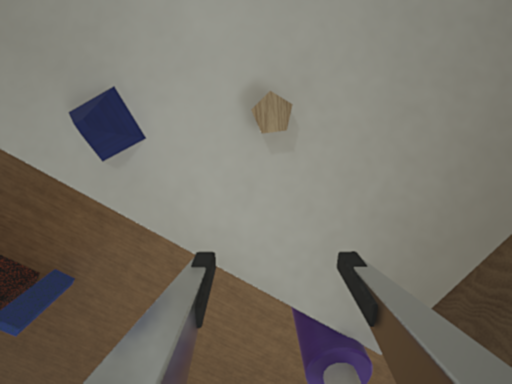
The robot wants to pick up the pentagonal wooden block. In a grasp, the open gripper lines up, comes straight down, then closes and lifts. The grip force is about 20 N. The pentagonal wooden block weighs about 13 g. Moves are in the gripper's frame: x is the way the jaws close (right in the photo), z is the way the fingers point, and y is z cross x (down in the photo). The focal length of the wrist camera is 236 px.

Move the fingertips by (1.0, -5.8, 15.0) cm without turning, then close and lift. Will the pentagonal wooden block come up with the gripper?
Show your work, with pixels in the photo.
Open fingertips: (247, 115) and (300, 116)
Their height above the table: 0.9 cm
Way in: clear.
The fingers overlap it by 1.4 cm from their tips.
Width at the pads: 3.4 cm
Once gripped, the pads press on it about 20° from head-on.
Weight: about 13 g
Center of mass: (271, 114), 0.2 cm horizontally from the middle of where it's gripped
The pads can hold that.
Answer: Yes

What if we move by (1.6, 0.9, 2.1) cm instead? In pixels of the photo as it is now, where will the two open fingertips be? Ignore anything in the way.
(254, 251) and (351, 251)

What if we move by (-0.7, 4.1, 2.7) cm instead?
(214, 294) and (301, 294)
